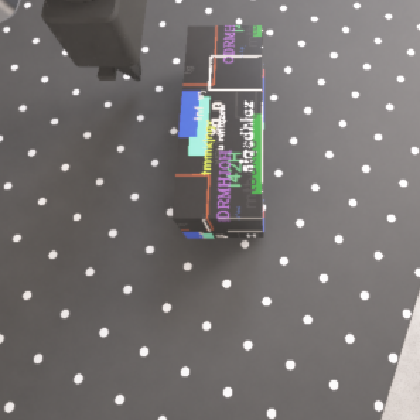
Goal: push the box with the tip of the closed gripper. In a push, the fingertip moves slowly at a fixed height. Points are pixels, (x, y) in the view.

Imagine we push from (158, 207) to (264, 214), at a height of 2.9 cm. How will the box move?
It slides, and turns counterclockwise by about 35° (seen from above).
